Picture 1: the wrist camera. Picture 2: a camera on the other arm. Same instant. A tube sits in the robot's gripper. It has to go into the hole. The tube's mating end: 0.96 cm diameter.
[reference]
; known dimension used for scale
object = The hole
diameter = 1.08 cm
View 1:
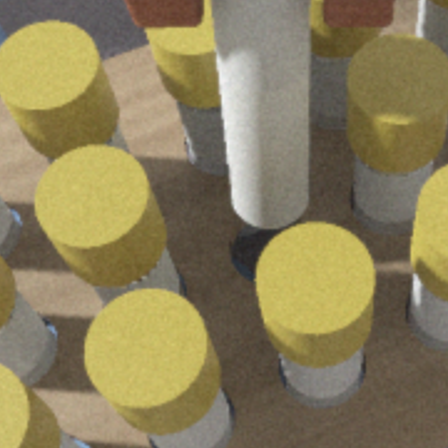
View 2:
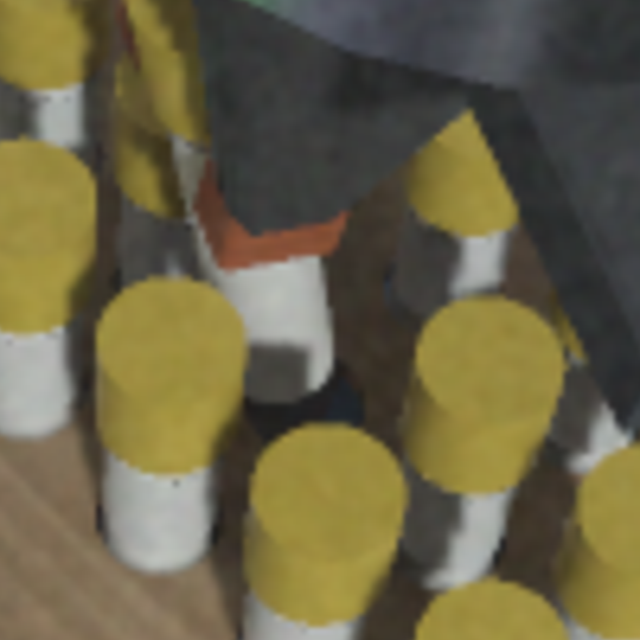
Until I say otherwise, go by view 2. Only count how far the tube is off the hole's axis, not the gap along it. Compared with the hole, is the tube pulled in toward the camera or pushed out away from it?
Pulled in

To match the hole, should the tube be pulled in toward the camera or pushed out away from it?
Pushed out

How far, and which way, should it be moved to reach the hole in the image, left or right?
2.8 mm right

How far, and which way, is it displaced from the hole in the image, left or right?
2.8 mm left

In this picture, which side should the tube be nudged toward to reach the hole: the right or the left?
It should be nudged toward the right.

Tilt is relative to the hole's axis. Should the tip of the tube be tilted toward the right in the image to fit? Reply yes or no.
no

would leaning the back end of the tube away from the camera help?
yes
